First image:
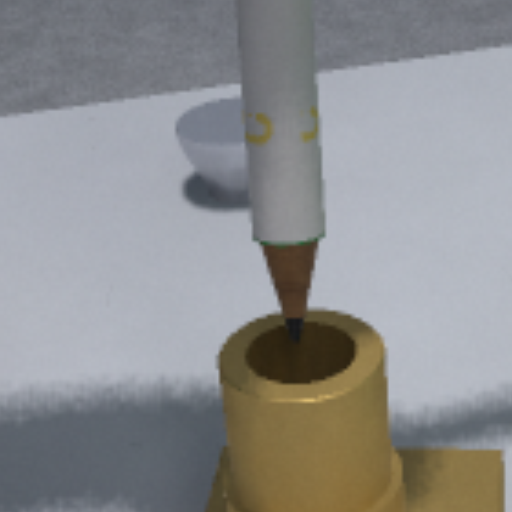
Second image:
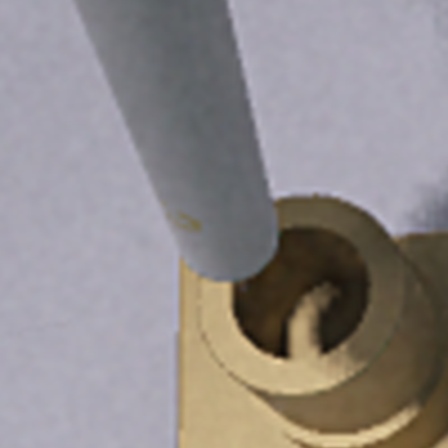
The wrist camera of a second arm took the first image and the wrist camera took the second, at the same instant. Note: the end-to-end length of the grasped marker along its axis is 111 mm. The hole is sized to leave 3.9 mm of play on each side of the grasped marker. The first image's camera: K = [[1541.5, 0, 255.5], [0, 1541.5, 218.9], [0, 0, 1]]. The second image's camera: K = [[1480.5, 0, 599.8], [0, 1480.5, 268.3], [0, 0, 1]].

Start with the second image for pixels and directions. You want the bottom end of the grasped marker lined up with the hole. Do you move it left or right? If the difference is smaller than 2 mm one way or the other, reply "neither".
right

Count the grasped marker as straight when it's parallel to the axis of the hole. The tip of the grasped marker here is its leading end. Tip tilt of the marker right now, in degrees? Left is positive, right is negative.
+10°

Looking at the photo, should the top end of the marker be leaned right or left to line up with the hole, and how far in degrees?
Left, 10°

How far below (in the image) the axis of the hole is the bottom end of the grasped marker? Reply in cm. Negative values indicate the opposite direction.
0.09

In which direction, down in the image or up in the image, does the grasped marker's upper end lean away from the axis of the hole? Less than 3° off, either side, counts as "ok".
ok

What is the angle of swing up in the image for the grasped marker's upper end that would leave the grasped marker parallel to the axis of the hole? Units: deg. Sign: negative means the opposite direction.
-1

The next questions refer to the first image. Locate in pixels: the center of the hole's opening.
(301, 352)

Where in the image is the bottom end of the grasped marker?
(296, 341)

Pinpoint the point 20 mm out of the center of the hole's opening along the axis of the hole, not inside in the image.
(292, 260)

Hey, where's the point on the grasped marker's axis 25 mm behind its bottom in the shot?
(287, 211)

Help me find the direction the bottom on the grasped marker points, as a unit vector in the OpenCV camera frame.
[0.07, 0.95, 0.31]

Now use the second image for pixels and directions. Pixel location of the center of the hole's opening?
(300, 292)

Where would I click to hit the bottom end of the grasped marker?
(244, 285)

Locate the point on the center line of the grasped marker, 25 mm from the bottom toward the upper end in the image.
(224, 223)

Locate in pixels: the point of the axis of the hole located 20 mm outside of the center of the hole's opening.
(263, 249)

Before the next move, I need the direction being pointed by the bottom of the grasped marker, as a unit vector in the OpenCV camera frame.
[-0.13, 0.32, 0.94]

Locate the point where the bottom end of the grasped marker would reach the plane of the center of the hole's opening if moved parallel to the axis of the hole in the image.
(257, 298)

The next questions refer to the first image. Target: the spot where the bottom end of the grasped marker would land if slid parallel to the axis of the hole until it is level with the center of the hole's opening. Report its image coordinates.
(298, 371)
